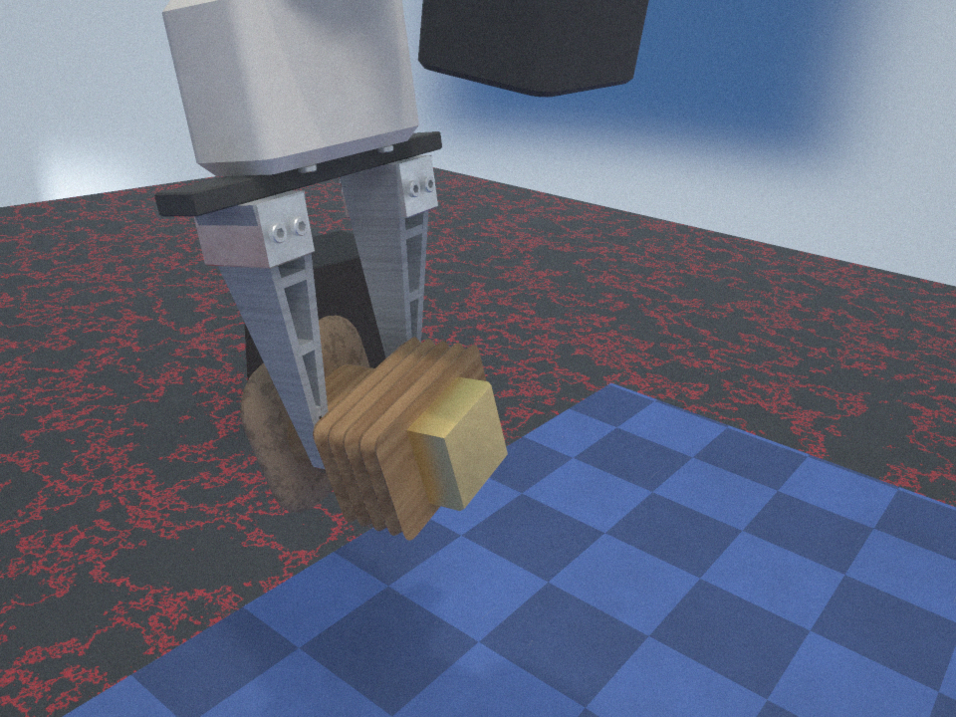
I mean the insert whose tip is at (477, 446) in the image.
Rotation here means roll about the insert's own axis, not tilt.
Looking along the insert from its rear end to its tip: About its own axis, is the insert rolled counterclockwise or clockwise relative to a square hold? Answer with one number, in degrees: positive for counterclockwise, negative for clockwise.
-12
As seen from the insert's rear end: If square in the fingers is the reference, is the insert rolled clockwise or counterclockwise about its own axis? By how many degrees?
clockwise, 12°
